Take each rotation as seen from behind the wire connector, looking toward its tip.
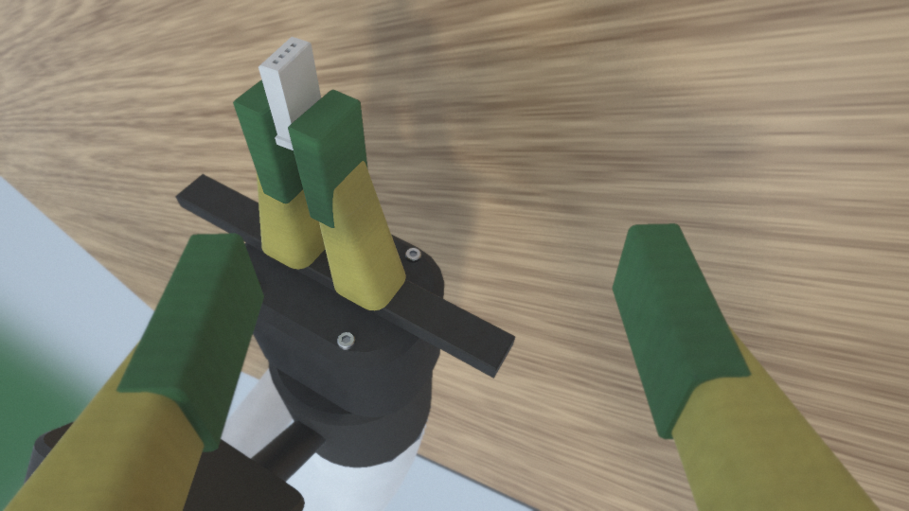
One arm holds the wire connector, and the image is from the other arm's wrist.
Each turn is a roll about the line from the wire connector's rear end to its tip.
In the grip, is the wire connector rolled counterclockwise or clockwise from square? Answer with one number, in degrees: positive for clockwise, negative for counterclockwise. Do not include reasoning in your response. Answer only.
+5.9
